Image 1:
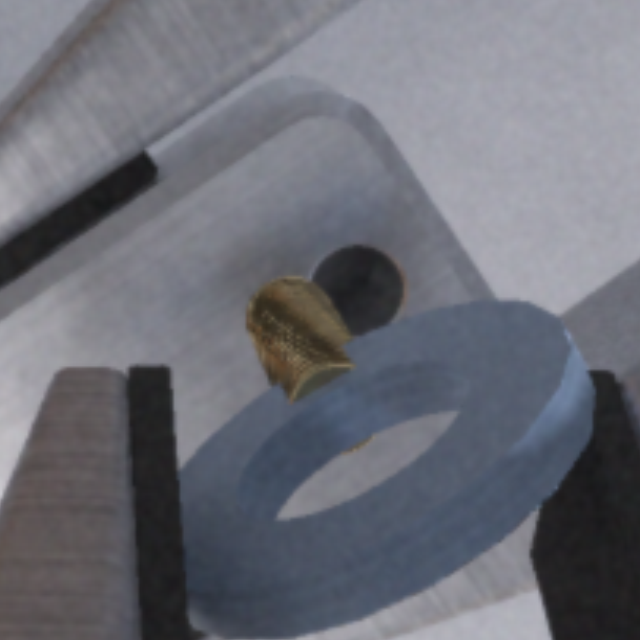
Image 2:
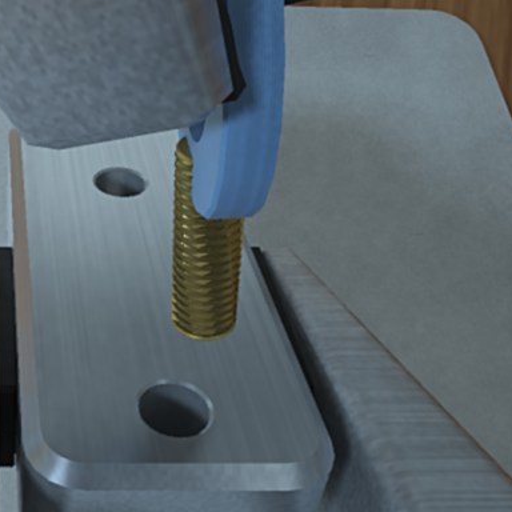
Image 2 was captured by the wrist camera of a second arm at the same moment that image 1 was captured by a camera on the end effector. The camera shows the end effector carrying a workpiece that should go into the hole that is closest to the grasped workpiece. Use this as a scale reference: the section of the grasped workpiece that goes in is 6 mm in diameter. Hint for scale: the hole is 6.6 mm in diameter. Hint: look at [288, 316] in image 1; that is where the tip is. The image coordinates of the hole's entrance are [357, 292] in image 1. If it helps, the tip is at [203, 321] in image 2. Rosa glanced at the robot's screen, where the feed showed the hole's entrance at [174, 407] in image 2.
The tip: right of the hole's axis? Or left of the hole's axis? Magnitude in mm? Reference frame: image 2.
Right, 1.1 mm
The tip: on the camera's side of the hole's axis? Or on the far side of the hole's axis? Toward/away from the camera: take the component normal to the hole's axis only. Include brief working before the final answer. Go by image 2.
Image 2: tip at [203, 321], hole at [174, 407]
Image 1: tip at [288, 316], hole at [357, 292]
Let g be the gap along the axis, d the offset away from image 2's camera, and s the offset to the right in image 2
s ≈ 1.1 mm
In image 2 it looks 8.3 mm out along the axis: 0.69 g + 0.73 d - 0.01 s = 8.3
In image 1 it looks -4.5 mm across the axis (right is positive): -0.91 d + 0.42 s = -4.5
Solving: g = 6.3 mm, d = 5.5 mm
=> Far side
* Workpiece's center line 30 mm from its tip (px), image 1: [375, 483]
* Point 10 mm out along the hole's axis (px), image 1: [380, 319]
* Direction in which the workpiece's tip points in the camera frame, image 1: [-0.03, -0.29, 0.96]
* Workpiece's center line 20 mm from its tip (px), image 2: [212, 131]
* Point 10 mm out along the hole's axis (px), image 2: [189, 328]
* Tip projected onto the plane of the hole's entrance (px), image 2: [193, 369]
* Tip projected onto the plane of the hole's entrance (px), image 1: [277, 299]
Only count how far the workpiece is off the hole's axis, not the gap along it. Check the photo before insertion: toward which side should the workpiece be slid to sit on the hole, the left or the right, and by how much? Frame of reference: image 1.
The right, 5.6 mm
